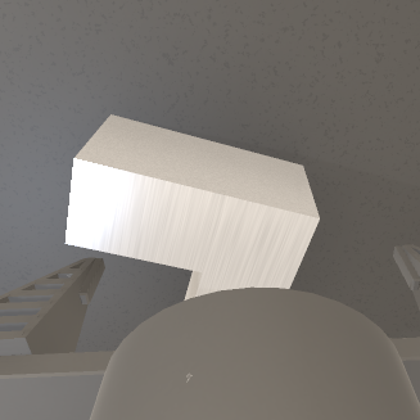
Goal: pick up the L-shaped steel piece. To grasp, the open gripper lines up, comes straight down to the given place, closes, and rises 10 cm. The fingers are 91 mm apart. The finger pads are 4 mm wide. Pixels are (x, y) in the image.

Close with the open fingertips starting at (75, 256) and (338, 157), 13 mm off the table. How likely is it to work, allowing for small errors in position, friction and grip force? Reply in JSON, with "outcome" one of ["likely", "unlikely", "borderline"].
{"outcome": "borderline"}
